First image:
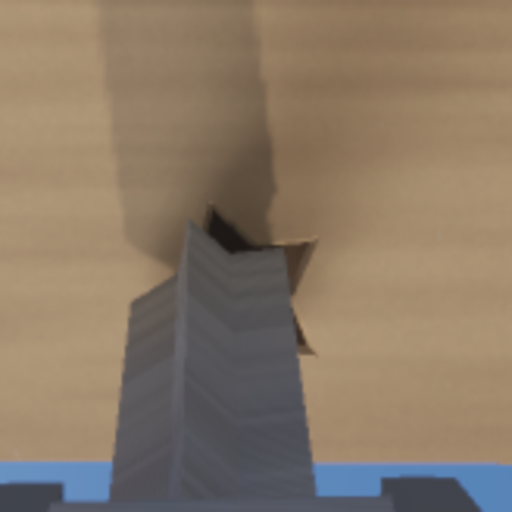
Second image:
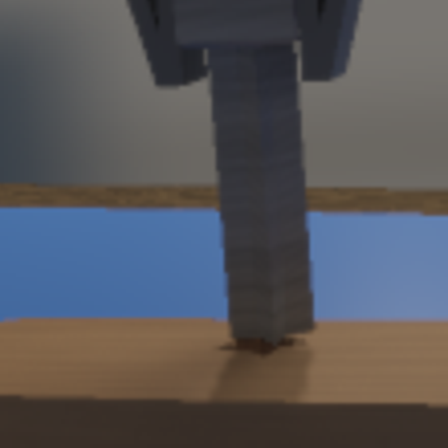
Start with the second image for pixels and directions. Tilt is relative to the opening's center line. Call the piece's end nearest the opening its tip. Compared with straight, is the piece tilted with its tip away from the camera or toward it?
It's tilted with its tip away from the camera.
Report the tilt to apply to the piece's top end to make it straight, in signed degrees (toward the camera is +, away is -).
-2°
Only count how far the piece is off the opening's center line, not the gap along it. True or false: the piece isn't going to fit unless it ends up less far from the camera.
False
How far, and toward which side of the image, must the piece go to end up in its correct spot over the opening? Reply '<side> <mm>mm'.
left 2mm
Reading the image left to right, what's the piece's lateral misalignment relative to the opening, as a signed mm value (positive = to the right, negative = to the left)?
+2 mm
